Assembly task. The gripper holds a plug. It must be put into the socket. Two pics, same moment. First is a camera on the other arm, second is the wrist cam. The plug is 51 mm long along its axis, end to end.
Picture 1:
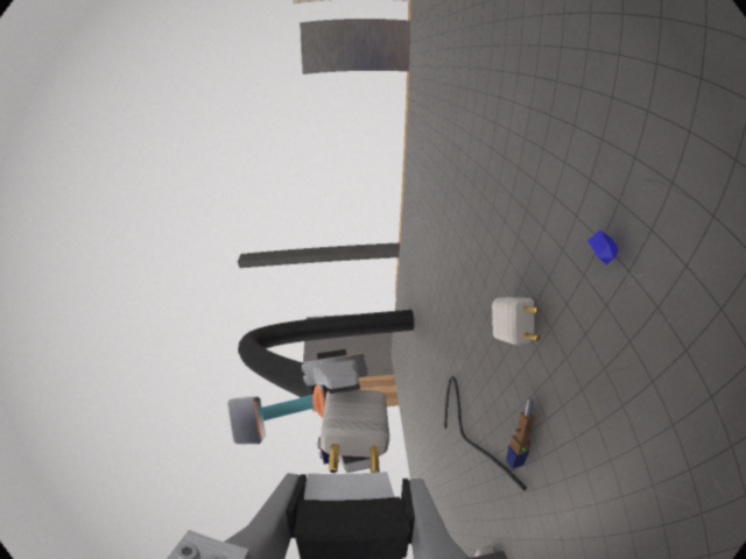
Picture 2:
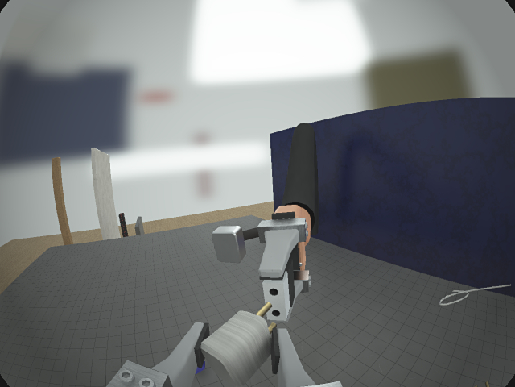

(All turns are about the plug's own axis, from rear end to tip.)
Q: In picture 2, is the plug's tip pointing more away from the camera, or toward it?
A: away
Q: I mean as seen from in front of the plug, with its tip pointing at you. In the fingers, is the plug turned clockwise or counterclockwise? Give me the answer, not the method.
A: clockwise
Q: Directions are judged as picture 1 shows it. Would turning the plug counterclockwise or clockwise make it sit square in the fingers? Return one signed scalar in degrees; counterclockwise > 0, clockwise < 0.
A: 17
